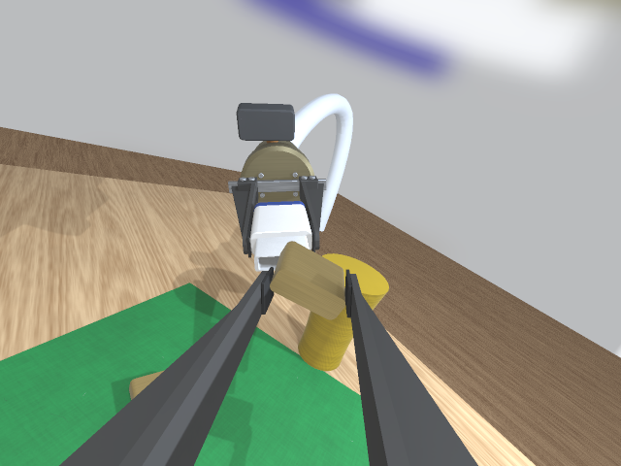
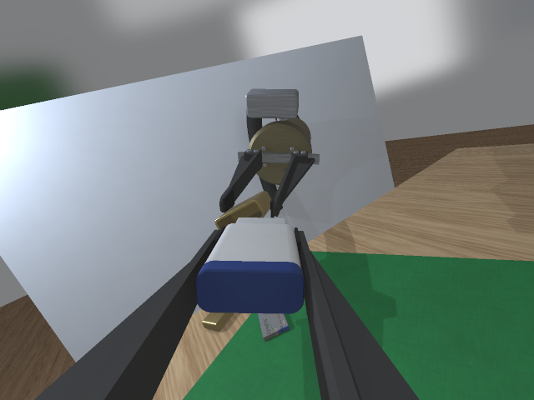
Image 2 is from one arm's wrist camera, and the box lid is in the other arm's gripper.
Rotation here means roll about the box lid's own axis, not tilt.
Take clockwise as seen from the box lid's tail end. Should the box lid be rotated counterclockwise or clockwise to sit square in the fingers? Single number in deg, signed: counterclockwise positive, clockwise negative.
30.8
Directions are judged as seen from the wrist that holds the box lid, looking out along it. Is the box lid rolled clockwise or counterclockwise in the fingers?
Clockwise
